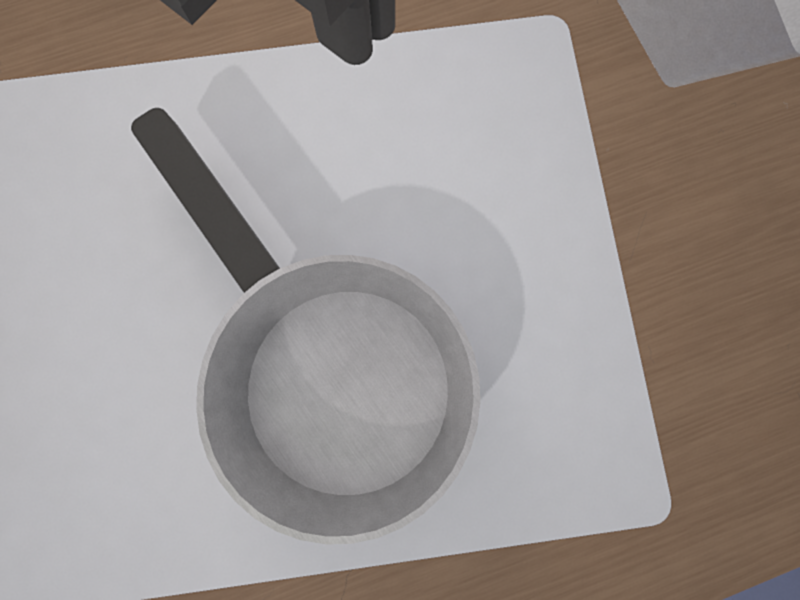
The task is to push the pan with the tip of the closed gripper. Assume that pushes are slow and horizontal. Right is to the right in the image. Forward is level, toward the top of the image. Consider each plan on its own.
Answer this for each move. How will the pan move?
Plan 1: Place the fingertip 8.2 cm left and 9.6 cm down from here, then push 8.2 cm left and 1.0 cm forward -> It slides, and turns counterclockwise by about 15° (seen from above).
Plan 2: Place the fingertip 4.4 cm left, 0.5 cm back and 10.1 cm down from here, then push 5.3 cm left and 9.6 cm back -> It slides, and turns counterclockwise by about 40° (seen from above).
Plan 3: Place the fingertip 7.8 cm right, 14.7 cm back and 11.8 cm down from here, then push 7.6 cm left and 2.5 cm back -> It slides, and turns clockwise by about 35° (seen from above).
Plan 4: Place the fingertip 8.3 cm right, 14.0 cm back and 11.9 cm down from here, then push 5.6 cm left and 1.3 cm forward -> It slides along with almost no turn.
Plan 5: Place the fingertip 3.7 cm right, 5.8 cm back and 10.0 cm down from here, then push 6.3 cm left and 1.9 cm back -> It slides, and turns counterclockwise by about 25° (seen from above).
